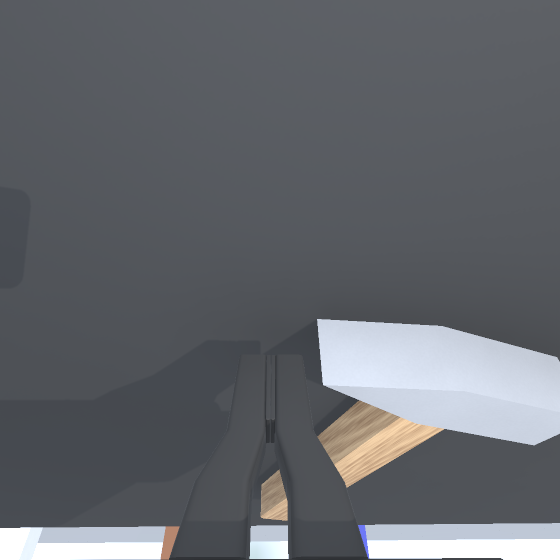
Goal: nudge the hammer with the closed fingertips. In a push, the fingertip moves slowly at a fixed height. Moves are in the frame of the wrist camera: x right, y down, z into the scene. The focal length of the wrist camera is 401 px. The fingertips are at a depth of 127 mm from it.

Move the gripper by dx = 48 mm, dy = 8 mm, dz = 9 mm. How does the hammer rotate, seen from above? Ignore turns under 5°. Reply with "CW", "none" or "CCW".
CW

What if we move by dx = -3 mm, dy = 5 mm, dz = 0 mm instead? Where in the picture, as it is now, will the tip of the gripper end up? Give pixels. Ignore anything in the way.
[259, 383]

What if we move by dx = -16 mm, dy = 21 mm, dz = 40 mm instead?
[233, 397]
